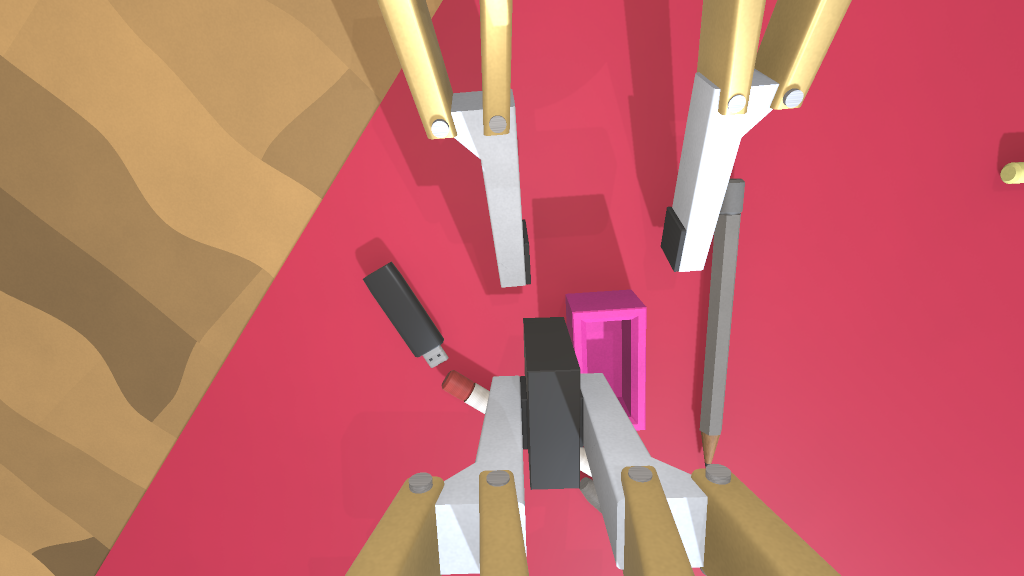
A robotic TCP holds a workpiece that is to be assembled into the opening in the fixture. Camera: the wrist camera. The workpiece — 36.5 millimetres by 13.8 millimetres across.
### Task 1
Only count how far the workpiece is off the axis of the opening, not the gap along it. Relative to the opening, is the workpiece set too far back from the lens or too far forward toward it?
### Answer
Too far forward toward the lens, 10.5 mm.
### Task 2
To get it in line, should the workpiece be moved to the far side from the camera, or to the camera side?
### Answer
To the far side from the camera, 10.5 mm.
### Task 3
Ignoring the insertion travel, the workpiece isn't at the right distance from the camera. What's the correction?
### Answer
Move it farther from the camera.
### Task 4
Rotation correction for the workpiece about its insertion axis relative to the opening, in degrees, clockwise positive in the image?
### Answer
-2
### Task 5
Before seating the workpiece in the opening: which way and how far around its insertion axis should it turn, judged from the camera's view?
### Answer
counterclockwise 2°
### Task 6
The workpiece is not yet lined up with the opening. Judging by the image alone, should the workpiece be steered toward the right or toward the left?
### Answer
Toward the right
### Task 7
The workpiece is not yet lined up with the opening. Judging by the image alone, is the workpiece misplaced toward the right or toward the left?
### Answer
Toward the left
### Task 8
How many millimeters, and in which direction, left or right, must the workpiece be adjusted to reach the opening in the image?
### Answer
21.5 mm, right
